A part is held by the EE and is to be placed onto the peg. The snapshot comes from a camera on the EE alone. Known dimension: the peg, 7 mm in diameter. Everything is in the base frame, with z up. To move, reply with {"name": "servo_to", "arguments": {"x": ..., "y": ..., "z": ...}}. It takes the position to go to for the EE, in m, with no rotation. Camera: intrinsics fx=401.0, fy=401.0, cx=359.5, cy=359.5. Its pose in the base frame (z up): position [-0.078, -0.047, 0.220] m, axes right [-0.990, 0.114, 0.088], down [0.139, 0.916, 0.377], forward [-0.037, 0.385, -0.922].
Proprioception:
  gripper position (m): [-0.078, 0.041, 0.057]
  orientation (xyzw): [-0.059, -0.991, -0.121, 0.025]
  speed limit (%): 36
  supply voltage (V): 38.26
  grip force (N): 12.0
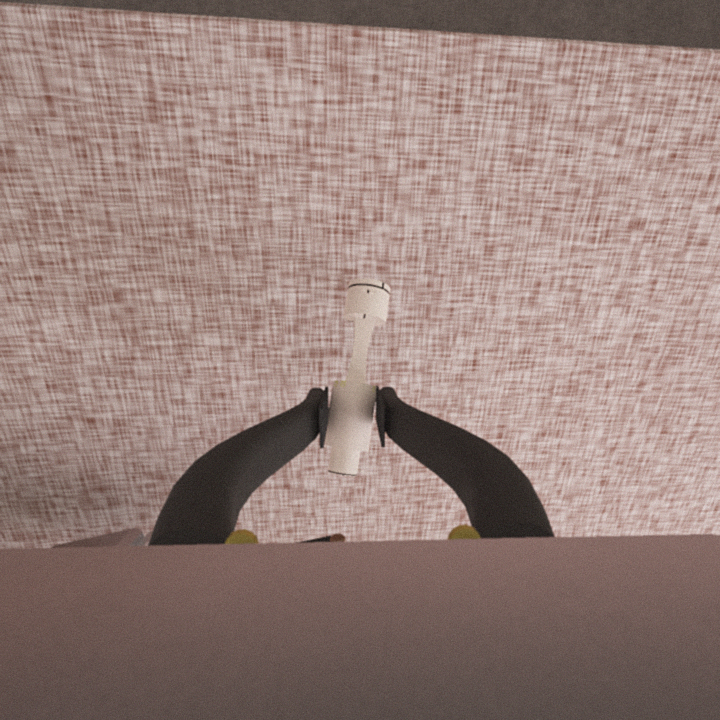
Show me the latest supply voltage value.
38.26 V
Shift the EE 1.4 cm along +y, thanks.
{"name": "servo_to", "arguments": {"x": -0.078, "y": 0.055, "z": 0.057}}
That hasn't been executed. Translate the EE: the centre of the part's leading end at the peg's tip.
{"name": "servo_to", "arguments": {"x": -0.072, "y": 0.069, "z": 0.064}}
